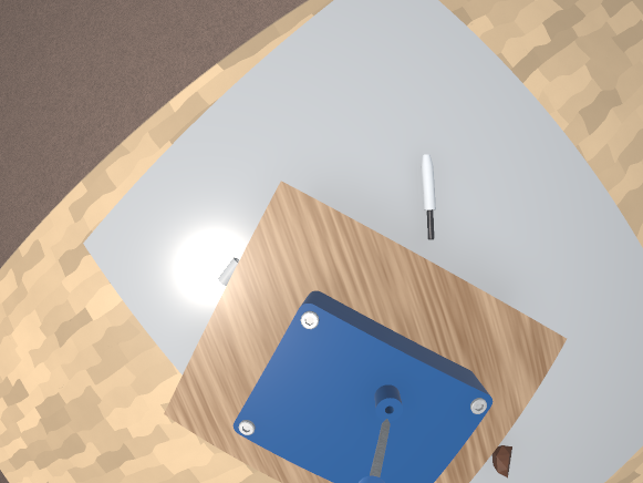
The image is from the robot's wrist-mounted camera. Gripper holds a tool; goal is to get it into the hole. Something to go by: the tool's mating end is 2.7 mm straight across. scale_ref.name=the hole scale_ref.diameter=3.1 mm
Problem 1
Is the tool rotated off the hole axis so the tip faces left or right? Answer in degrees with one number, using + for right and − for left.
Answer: 9

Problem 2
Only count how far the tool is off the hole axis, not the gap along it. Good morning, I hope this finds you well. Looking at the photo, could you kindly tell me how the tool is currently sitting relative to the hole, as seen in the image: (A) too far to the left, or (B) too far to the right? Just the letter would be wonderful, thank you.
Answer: A

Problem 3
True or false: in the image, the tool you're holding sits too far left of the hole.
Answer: True

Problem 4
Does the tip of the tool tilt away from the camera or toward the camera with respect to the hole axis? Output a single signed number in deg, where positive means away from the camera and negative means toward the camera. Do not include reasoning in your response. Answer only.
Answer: 2
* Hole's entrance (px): (389, 410)
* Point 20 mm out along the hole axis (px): (393, 438)
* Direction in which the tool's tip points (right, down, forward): [0.28, 0.00, 0.96]
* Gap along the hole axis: 7 mm
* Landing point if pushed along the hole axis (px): (385, 409)
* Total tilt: 9°
